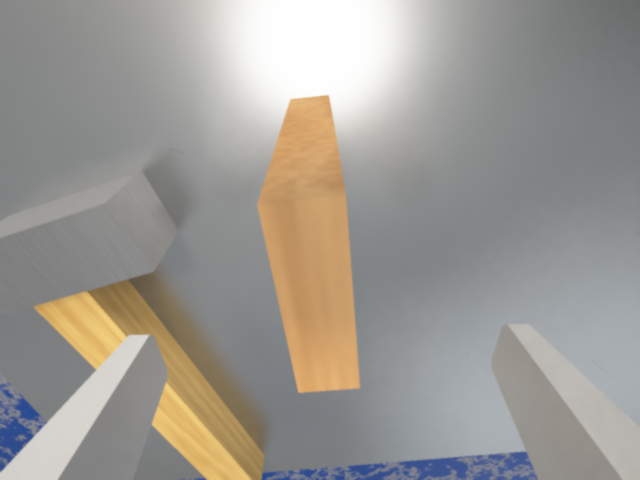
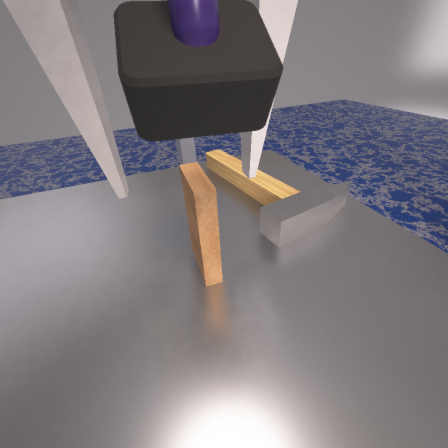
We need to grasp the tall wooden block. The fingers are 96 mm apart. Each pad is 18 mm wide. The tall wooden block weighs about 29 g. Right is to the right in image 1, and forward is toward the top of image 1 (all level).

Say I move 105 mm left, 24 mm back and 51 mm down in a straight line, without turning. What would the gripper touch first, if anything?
The hammer
